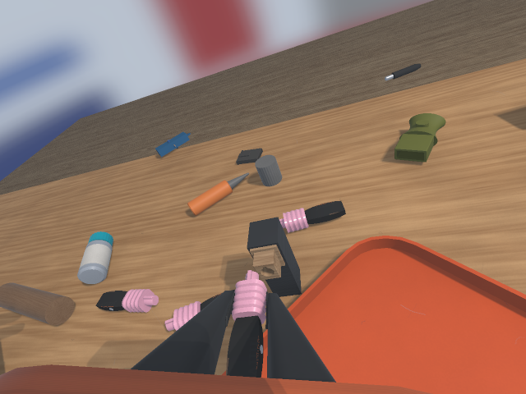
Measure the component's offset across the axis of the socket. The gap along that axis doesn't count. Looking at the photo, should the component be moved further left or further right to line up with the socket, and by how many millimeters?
Further right, 8.3 mm
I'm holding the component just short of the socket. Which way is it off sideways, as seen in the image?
Left.
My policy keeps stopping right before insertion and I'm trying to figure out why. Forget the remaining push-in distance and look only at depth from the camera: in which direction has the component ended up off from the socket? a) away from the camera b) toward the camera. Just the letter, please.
a
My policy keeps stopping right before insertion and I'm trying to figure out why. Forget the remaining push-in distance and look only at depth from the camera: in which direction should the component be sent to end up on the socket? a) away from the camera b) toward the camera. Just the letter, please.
b
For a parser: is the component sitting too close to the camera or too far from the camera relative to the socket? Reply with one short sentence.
It is too far from the camera.
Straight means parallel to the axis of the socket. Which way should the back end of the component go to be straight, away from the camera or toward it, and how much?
Away from the camera, 3 degrees.
